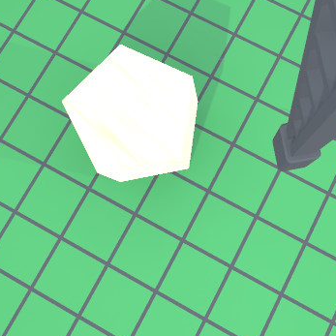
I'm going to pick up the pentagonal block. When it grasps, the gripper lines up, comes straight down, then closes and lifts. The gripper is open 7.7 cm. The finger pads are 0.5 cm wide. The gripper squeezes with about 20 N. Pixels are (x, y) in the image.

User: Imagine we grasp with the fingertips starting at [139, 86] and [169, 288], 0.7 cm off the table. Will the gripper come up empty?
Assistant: Yes.
